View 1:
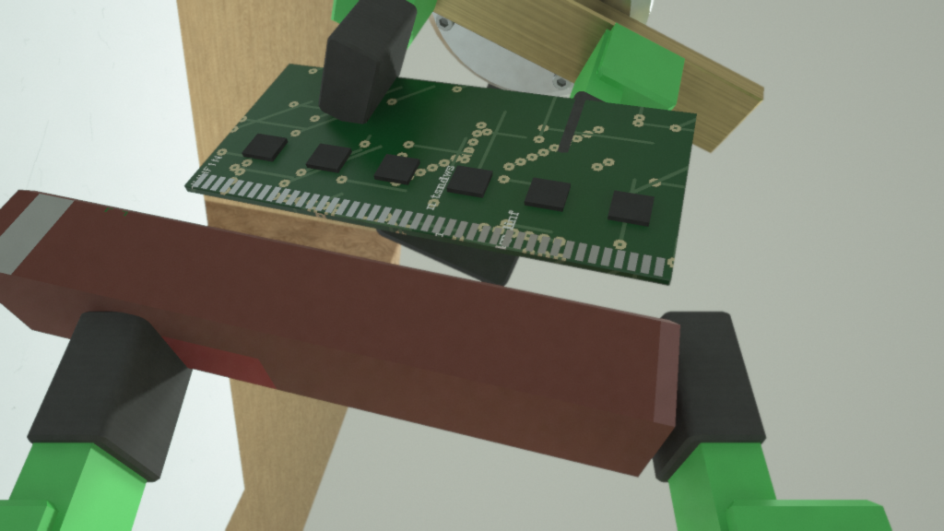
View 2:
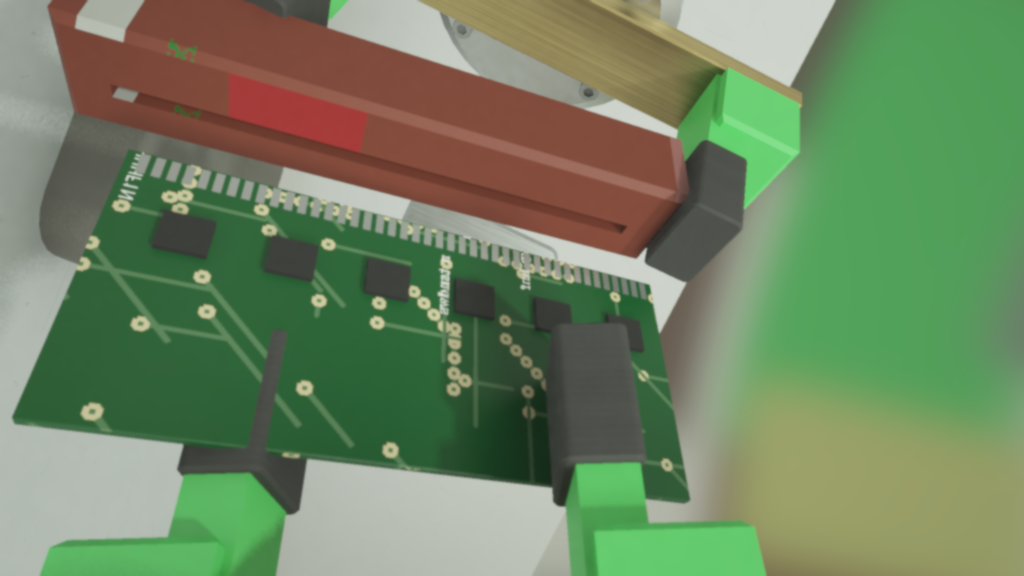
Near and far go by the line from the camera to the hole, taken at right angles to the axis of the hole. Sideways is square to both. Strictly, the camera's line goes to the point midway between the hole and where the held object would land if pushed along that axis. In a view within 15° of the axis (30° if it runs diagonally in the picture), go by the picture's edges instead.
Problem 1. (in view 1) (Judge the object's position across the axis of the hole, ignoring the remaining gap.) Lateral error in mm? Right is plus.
7 mm

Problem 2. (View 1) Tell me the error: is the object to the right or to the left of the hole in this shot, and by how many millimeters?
To the right, 7 millimeters

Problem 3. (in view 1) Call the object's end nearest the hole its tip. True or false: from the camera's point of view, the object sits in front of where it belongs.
True

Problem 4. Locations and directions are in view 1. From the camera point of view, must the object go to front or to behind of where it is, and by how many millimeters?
To behind, 3 mm

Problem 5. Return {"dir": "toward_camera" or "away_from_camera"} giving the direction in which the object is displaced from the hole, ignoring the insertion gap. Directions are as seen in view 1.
{"dir": "toward_camera"}

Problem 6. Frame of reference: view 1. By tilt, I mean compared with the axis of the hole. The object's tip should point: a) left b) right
b

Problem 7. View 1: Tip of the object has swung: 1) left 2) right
1

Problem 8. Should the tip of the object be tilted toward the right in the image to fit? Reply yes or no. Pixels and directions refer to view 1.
yes
